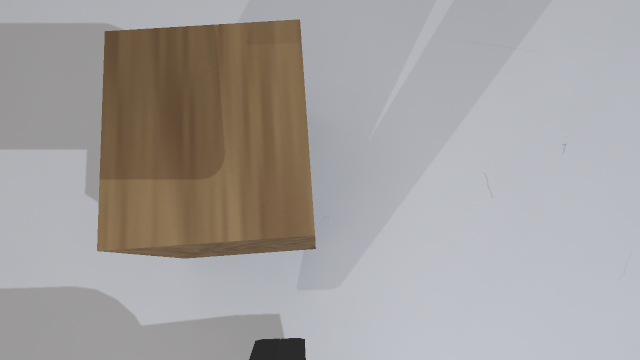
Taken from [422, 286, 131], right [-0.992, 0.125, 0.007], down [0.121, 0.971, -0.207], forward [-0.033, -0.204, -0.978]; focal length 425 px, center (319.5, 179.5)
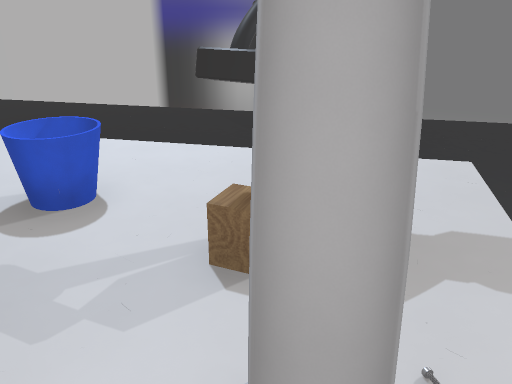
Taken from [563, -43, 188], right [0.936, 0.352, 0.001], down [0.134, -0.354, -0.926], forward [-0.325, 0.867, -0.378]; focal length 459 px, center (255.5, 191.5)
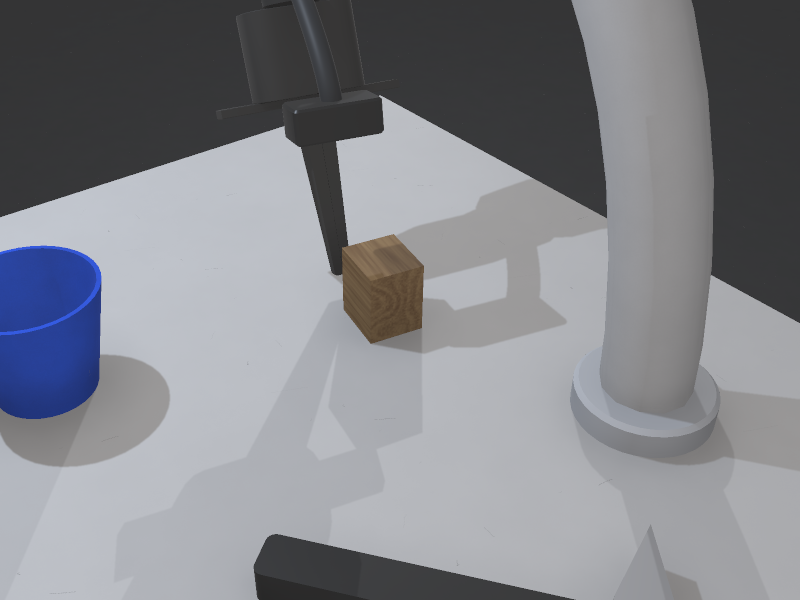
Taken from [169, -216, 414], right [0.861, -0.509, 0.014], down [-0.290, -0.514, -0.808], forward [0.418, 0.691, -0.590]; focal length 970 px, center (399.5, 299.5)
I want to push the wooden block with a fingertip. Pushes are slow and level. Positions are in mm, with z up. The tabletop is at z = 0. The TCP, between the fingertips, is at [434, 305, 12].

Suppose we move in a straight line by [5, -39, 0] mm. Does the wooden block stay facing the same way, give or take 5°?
Yes.

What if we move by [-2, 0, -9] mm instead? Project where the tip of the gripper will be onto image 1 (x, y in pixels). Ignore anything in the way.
[290, 342]

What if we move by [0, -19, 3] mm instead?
[272, 274]
